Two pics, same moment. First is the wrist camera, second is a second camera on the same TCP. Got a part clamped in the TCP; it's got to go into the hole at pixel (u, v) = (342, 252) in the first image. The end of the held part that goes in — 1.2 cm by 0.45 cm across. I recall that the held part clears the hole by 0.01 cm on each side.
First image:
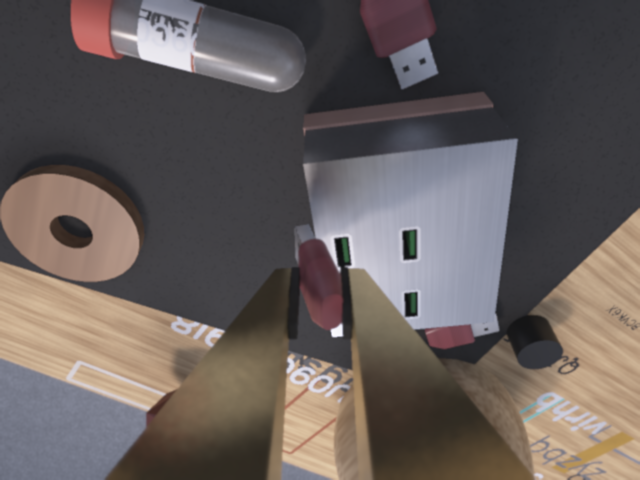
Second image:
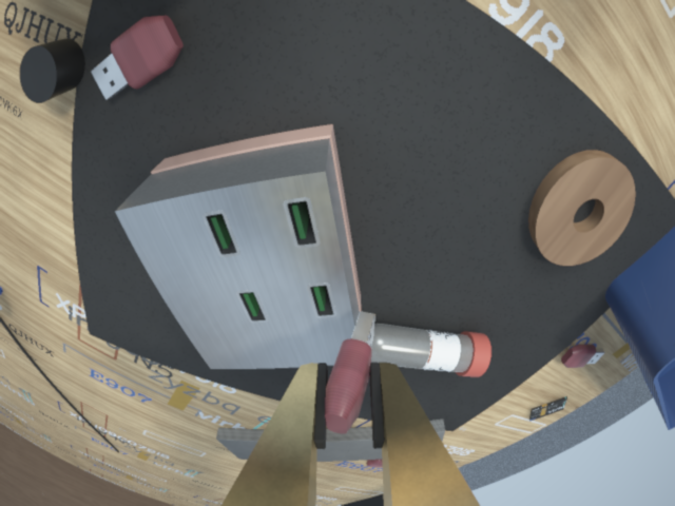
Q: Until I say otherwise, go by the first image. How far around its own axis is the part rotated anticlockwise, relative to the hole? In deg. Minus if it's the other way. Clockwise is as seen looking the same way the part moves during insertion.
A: -7
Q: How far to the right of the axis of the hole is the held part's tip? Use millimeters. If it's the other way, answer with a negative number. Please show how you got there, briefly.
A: Leading end at (302, 241), hole at (342, 252)
Gap along the axis ≈ 3.4 mm
Pushed straight in, it lands at (302, 234)
Its miss has a component of 40.4 px to the left
Scale that way ≈ 3.17 px/mm
Offset = 40.4 / 3.17 = 12.7 mm
Answer: -12.7
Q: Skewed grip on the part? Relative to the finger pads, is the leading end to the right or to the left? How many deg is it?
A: 15° left
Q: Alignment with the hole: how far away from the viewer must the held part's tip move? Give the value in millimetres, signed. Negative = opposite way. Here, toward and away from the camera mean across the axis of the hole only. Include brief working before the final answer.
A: The first image: leading end at (302, 241), hole at (342, 252)
The second image: leading end at (366, 325), hole at (322, 301)
Let g be the gap along the axis, d the offset away from the first image's camera, and s the offset to the right in the first image
s ≈ -12.7 mm
In the first image it looks -4.1 mm out along the axis: 0.62 g + 0.78 d + 0.05 s = -4.1
In the second image it looks 6.2 mm out along the axis: 0.72 g - 0.69 d + 0.08 s = 6.2
Solving: g = 3.3 mm, d = -7.0 mm
Answer: 7.0
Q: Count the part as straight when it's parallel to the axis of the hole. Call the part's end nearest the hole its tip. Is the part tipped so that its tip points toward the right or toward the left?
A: Its tip points toward the left.
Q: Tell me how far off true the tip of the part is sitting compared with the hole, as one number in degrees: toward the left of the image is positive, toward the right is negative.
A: 15°
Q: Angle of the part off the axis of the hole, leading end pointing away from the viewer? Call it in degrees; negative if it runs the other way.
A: 1
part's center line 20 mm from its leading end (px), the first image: (319, 282)
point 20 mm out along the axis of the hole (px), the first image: (345, 295)
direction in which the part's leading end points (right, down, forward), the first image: [-0.27, -0.56, 0.79]
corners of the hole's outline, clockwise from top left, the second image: (309, 286), (326, 284), (334, 314), (318, 316)
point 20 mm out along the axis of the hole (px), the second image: (318, 358)
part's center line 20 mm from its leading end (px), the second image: (349, 382)
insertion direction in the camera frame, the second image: [0.00, -0.61, 0.79]
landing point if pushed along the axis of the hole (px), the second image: (366, 316)
